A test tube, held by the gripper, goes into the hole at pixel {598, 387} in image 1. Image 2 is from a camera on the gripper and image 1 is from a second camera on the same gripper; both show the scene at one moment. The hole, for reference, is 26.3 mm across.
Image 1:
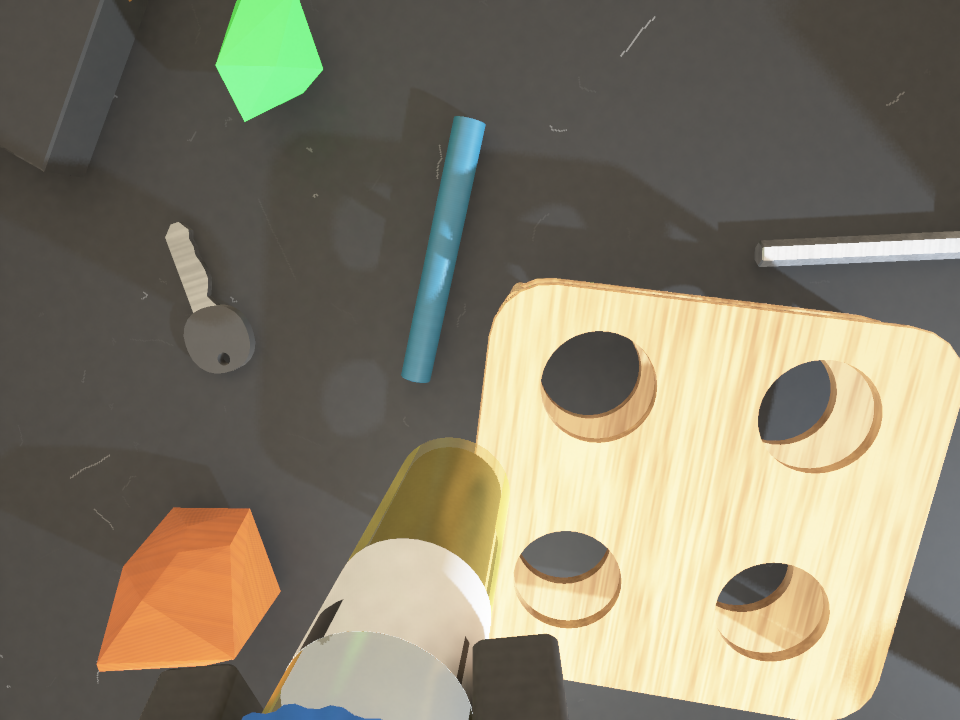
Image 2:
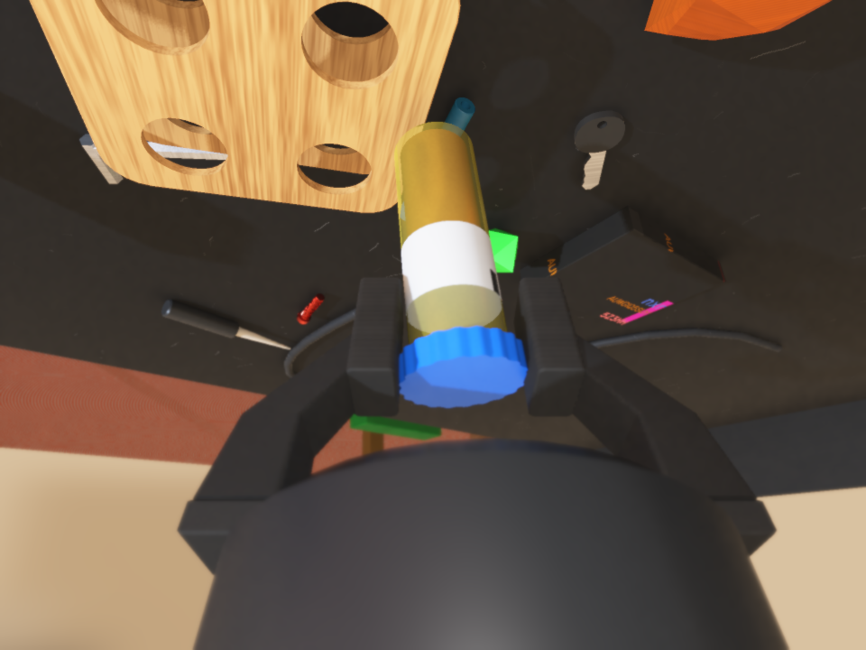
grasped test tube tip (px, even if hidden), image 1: (454, 487)
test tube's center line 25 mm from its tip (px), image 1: (431, 553)
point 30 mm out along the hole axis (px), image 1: (616, 427)
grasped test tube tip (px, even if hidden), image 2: (433, 153)
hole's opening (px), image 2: (334, 170)
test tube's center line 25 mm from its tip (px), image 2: (441, 211)
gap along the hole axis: 9.0 mm
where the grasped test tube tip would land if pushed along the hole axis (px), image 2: (432, 131)
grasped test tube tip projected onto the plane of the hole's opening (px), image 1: (459, 472)
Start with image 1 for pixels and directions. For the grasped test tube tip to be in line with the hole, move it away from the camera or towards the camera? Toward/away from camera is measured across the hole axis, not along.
towards
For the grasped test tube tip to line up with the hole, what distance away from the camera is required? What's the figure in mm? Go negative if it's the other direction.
-22.2
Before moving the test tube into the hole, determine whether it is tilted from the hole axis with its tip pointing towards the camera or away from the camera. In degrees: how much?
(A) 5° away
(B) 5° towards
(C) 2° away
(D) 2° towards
B
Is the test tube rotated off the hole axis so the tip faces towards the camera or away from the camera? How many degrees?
5° towards
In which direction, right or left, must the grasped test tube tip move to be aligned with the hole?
right
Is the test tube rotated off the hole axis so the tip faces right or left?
right
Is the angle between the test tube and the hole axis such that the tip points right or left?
right
